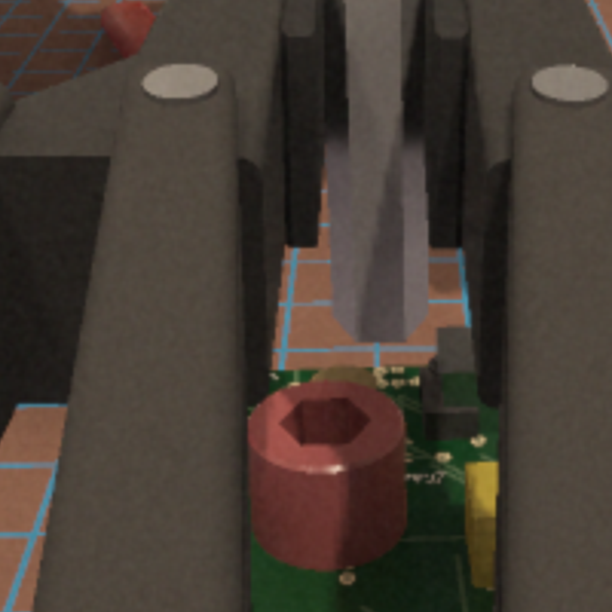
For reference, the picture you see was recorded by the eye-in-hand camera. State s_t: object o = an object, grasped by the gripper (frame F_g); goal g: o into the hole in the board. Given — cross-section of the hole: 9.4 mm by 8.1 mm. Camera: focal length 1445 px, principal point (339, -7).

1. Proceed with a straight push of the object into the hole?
Not yet. Tilt the object's upper end 8.3° further from the camera, pivoting on its tip. Twist it 2.4° anticlockwise, as seen from its upper end. Move the object 6 mm to the left and 9 mm further from the camera. Then slide it straight in.
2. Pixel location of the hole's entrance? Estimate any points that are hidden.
(325, 421)
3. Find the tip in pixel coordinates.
(380, 320)
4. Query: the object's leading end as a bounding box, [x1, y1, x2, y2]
[341, 298, 419, 343]
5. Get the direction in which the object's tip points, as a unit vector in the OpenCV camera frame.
[0.03, 0.90, 0.43]
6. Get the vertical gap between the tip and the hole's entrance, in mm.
16 mm
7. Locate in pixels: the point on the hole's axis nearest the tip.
(319, 274)
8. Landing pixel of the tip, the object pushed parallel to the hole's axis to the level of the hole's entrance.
(384, 474)
